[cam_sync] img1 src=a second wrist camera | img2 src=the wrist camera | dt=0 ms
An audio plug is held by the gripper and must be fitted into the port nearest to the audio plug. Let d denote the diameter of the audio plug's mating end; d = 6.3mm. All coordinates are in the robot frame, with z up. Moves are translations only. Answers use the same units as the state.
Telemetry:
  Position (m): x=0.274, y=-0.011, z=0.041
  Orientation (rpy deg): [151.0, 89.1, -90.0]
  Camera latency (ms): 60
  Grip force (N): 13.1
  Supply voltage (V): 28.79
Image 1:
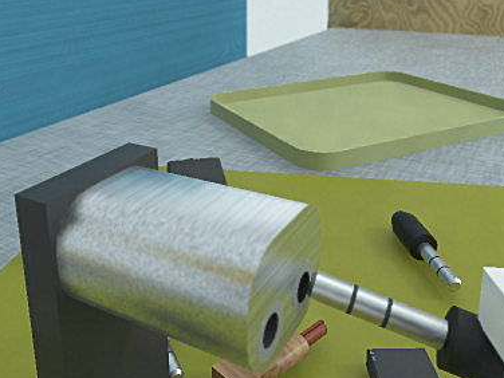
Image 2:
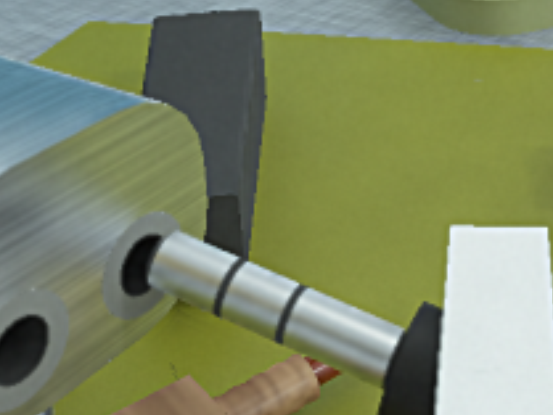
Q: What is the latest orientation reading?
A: [151.0, 89.1, -90.0]
